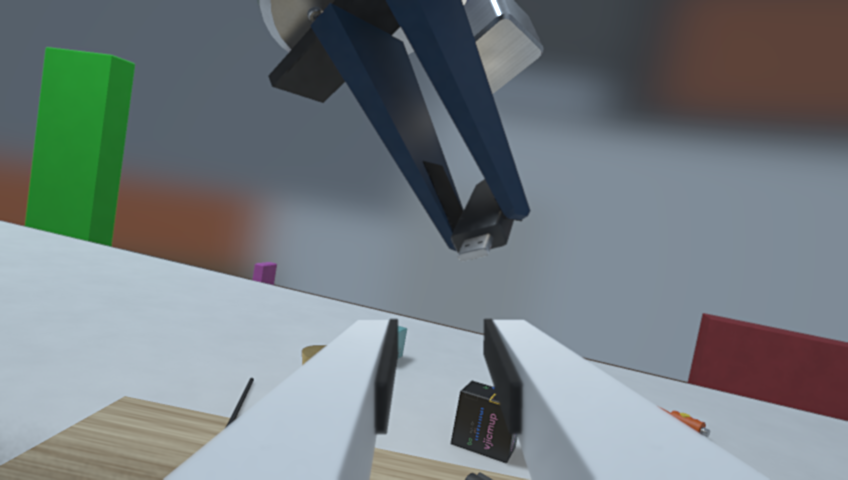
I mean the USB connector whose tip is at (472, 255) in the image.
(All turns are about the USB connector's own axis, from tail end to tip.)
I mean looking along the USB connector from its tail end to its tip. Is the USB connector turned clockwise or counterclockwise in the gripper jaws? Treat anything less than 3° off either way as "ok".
counterclockwise
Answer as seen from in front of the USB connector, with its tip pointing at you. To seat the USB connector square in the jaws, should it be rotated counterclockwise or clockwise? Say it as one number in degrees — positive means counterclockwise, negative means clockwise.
17
